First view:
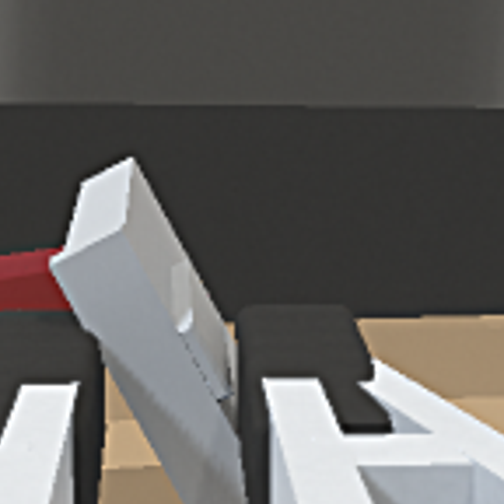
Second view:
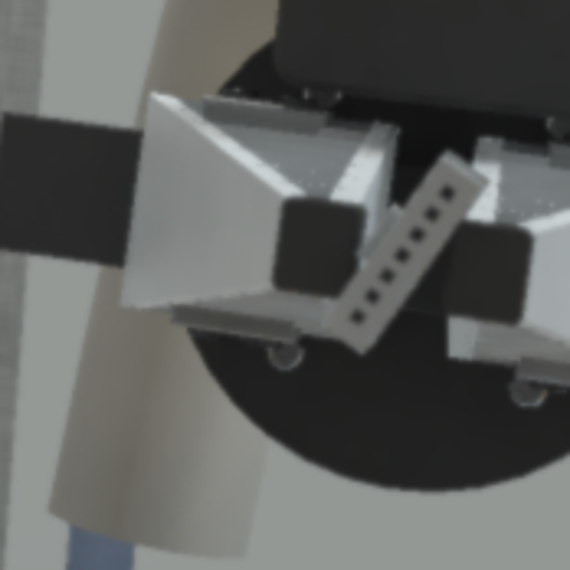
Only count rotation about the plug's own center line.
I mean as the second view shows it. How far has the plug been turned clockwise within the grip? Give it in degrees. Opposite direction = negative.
27

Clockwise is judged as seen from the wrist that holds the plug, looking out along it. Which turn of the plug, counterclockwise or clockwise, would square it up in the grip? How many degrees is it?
Clockwise, 27 degrees

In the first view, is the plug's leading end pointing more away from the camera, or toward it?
Away

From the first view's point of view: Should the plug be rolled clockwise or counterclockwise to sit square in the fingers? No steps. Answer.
Clockwise
